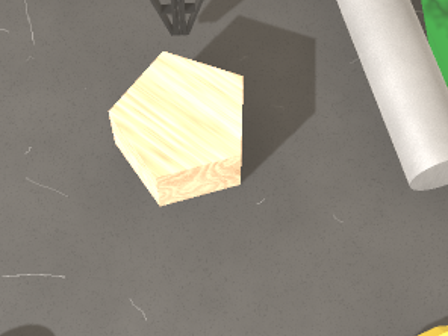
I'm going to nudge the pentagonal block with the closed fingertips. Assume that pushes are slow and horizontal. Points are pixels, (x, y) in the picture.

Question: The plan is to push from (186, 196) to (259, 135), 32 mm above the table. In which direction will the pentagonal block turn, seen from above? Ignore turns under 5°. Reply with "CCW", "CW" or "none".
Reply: CCW
